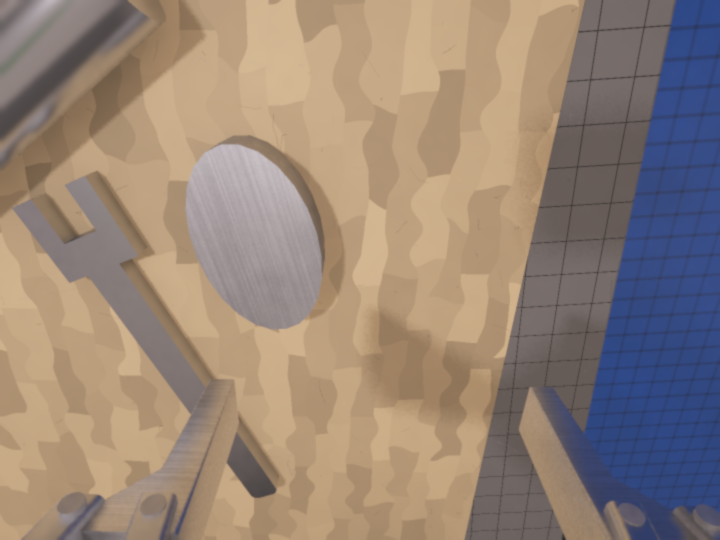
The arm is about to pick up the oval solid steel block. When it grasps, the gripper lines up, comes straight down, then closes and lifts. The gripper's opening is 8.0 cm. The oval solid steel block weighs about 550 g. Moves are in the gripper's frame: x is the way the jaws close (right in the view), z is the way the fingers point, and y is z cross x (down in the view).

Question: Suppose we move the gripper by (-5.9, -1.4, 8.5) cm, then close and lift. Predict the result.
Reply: It's held firmly, and lifts cleanly.

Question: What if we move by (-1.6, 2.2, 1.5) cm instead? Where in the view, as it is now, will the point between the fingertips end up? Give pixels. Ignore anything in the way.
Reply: (325, 423)

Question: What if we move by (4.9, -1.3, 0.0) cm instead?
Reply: (565, 372)
